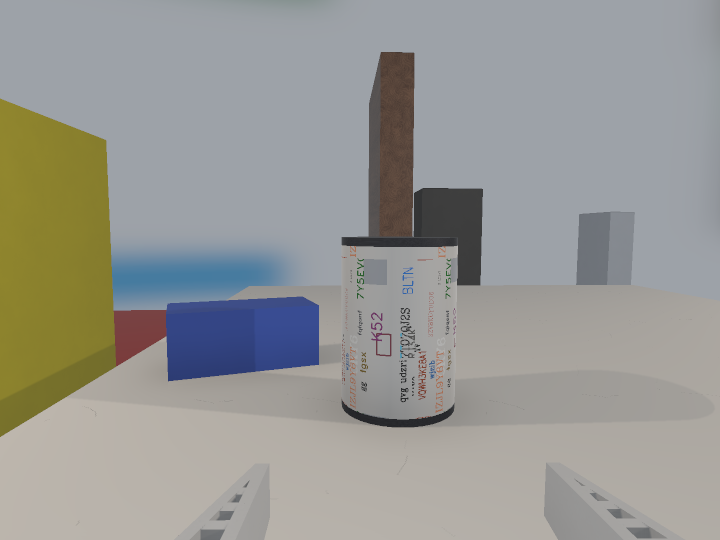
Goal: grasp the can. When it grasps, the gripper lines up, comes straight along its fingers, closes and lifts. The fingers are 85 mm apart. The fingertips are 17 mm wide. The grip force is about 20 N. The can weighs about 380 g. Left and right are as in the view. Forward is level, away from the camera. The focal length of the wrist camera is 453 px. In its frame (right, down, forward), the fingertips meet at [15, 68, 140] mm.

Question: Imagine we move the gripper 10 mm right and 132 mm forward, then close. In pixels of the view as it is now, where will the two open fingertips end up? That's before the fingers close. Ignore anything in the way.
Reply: [330, 365] and [472, 365]

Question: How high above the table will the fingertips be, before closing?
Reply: 34 mm

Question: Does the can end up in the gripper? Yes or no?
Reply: No
